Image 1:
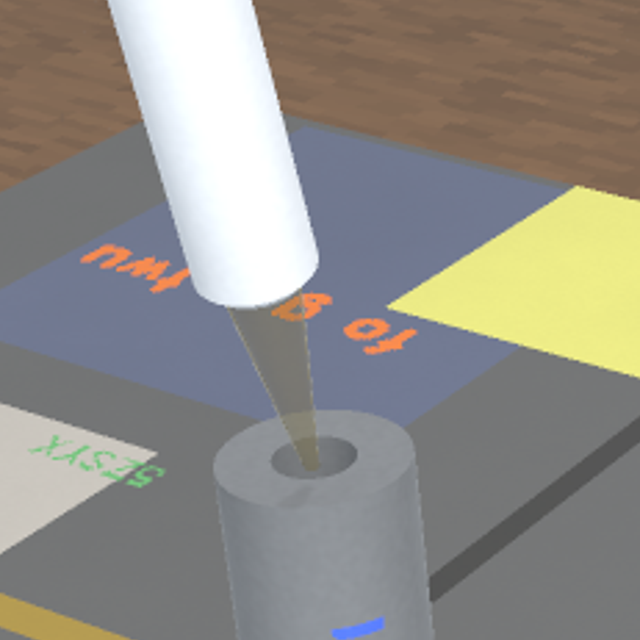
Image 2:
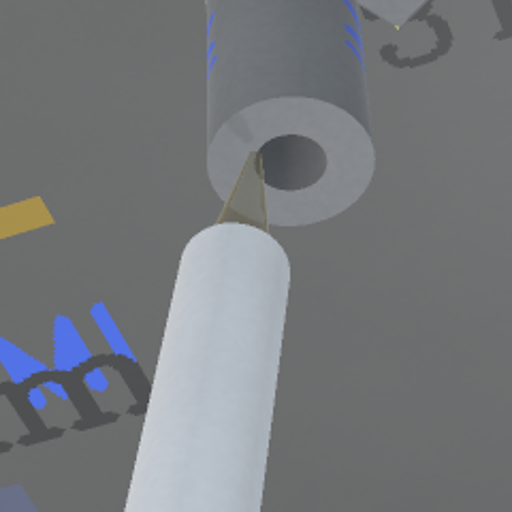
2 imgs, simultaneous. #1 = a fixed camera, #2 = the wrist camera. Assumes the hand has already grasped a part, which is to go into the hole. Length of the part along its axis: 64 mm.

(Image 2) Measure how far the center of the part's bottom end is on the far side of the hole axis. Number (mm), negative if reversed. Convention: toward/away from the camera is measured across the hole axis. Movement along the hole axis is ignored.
-2

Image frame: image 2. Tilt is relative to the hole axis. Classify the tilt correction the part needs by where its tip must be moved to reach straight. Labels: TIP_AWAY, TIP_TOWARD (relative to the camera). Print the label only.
TIP_TOWARD

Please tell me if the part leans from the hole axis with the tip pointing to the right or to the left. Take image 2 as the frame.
Right

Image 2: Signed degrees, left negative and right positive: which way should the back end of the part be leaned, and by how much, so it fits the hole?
+6°

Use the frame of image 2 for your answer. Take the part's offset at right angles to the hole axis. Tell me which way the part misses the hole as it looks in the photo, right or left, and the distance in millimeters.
Left, 3 millimeters
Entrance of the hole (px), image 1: (314, 457)
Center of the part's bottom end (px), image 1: (311, 466)
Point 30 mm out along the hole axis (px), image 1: (266, 63)
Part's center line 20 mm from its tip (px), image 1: (247, 238)
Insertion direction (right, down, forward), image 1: [-0.01, 0.86, 0.51]
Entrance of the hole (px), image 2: (290, 162)
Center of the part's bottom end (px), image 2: (255, 156)
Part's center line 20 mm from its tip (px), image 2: (231, 288)
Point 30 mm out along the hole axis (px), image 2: (306, 431)
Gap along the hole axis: 1 mm
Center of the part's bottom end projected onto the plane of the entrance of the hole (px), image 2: (254, 146)
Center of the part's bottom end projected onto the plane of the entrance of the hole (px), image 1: (313, 482)

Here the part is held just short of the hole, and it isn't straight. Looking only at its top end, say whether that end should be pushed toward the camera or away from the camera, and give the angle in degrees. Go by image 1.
Away from the camera, 10°

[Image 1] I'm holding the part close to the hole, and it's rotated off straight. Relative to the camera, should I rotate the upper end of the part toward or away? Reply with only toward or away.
away
